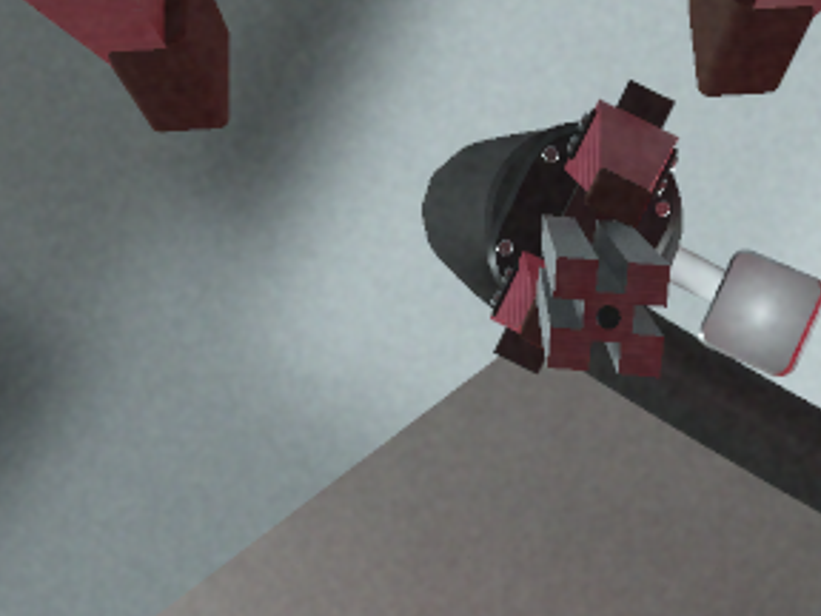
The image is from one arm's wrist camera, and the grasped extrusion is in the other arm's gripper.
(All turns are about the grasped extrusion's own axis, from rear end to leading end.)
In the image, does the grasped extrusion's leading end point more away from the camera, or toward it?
toward

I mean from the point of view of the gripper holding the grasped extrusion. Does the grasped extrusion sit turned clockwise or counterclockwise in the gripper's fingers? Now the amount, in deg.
clockwise, 21 deg

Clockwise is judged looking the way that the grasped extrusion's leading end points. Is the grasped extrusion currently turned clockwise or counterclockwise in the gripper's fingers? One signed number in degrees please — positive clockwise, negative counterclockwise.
21

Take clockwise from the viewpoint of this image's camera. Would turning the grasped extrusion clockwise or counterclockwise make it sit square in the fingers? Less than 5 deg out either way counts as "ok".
clockwise

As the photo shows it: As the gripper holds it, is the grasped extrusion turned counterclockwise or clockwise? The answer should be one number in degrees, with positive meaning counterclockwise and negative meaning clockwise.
21
